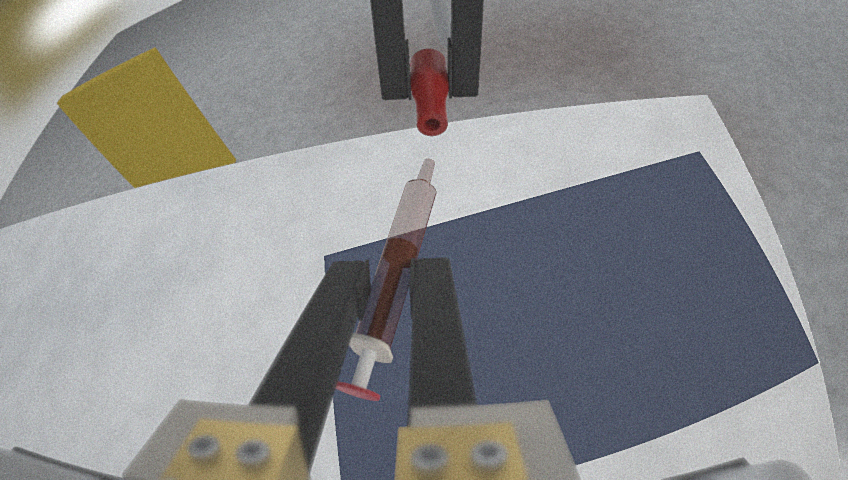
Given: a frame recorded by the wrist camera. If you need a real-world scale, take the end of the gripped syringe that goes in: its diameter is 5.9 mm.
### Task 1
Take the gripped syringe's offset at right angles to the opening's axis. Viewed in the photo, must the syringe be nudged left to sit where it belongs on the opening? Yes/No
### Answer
No
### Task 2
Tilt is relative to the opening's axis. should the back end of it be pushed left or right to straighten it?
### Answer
right
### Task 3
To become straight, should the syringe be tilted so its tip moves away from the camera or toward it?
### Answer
It should be tilted so its tip moves away from the camera.
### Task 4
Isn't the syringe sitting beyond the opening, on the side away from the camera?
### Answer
Yes
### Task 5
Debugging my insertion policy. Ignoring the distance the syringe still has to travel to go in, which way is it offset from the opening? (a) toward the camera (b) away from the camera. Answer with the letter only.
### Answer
b
